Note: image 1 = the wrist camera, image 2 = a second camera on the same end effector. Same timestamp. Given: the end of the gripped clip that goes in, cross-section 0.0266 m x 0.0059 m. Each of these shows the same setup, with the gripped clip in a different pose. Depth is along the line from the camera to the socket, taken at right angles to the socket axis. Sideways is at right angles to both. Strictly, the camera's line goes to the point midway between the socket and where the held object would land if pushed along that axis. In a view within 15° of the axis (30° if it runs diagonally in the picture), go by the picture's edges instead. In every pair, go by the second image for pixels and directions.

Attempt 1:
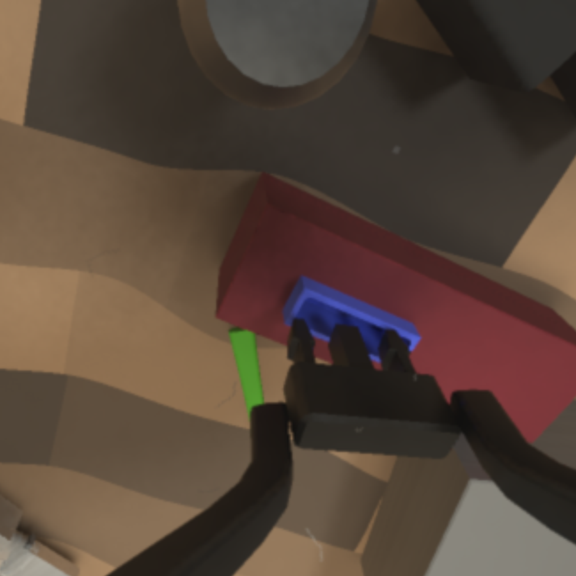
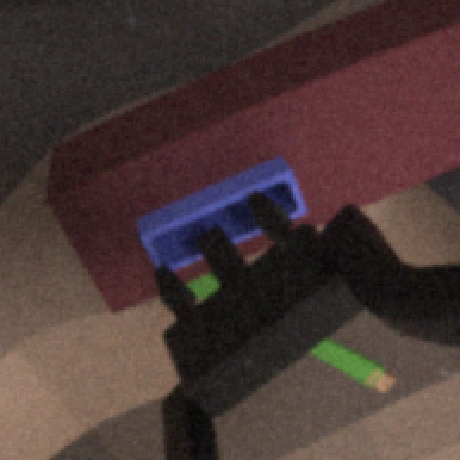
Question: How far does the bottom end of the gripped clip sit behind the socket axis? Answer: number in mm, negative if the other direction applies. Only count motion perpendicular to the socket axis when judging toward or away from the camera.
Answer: +0.9
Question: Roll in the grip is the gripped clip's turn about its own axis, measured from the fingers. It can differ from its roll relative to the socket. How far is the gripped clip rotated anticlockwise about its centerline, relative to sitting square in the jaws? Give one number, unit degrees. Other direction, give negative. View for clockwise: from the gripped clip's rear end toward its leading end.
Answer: -15
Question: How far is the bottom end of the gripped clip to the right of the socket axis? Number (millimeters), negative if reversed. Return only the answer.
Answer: -3.0
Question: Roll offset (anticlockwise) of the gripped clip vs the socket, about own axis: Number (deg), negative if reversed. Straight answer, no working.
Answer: +14
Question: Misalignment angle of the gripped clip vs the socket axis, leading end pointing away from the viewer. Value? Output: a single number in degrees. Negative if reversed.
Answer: -5
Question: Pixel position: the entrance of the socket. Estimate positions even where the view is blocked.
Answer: [225, 224]
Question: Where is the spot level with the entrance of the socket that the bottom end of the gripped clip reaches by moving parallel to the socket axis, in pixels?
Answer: [211, 234]
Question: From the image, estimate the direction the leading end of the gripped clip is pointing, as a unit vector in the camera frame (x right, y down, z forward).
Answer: [-0.17, -0.57, 0.80]

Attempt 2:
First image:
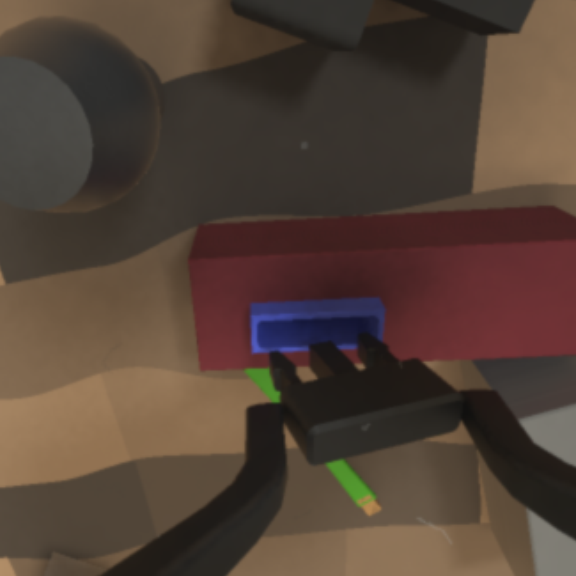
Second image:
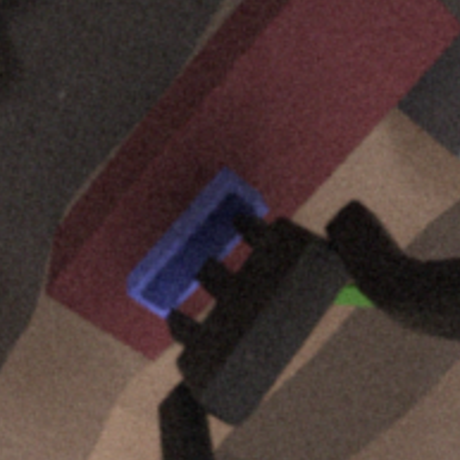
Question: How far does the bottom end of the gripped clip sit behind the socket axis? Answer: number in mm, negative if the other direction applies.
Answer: +2.6
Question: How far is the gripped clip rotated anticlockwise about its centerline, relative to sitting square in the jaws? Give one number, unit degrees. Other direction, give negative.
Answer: 0
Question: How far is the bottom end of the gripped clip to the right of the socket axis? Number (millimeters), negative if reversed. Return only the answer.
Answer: +2.1
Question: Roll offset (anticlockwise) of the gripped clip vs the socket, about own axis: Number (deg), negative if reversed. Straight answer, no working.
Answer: +2
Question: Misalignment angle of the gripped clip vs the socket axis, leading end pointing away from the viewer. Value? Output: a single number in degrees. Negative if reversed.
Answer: +10
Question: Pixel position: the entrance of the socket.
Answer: [197, 254]
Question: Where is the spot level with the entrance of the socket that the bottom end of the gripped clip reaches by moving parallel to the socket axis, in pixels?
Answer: [210, 263]
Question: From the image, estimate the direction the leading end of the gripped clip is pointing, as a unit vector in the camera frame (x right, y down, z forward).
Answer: [-0.15, -0.33, 0.93]

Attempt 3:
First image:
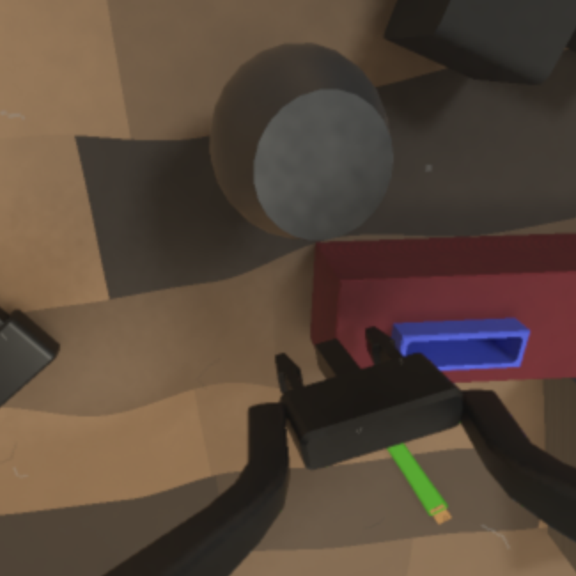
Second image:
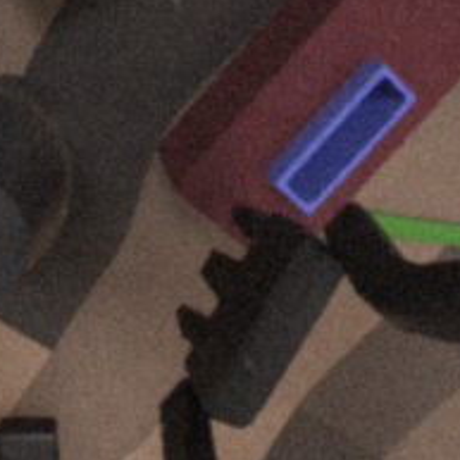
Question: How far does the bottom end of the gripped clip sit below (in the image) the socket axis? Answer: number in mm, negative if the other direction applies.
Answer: +23.9
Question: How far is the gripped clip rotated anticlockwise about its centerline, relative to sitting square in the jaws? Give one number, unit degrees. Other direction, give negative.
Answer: +8
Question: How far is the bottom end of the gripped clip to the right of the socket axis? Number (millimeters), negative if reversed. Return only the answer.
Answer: -22.8
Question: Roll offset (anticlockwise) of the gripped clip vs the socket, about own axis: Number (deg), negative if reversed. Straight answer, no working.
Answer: +12
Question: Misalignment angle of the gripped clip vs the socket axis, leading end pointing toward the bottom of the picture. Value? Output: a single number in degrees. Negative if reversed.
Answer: +5
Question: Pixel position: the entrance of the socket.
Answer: [347, 141]
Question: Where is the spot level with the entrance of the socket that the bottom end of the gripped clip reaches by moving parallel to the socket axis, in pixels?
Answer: [217, 261]
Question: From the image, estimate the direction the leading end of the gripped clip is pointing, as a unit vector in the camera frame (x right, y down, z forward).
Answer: [-0.11, -0.39, 0.91]
